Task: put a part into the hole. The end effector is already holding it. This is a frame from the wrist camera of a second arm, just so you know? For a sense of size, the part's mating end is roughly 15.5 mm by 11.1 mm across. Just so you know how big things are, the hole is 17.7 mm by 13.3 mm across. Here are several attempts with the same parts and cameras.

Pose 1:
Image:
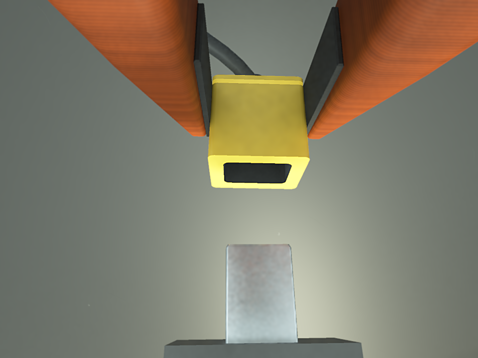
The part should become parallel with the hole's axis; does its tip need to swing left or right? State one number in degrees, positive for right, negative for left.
1

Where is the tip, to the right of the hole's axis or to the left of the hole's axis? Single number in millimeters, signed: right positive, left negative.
-0.1

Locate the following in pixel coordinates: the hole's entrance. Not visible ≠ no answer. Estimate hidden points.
[256, 173]

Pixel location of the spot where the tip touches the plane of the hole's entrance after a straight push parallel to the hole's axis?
[256, 177]

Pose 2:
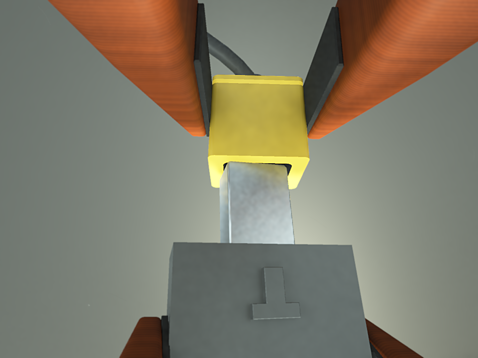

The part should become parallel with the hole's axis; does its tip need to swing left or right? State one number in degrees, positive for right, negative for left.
3

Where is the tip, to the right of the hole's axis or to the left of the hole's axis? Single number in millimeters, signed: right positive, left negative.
-1.2

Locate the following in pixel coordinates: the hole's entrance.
[256, 173]

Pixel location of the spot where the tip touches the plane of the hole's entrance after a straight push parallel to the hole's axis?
[251, 170]

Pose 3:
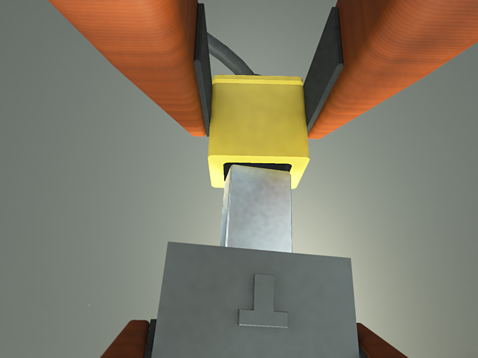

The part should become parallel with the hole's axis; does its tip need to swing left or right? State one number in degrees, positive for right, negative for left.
-2

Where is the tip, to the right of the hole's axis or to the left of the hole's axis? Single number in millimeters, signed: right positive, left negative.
0.1

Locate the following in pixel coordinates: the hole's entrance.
[256, 173]

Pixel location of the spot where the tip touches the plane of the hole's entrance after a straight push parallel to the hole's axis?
[256, 170]

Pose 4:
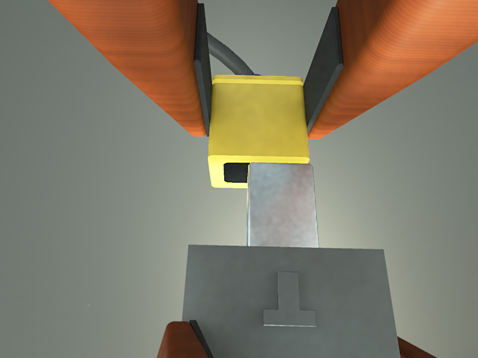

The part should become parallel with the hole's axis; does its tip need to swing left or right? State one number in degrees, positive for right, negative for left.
-1

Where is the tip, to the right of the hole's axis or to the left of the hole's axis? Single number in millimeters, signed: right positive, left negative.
5.7

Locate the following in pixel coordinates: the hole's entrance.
[256, 173]

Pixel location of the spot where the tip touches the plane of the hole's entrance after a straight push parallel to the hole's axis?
[277, 166]
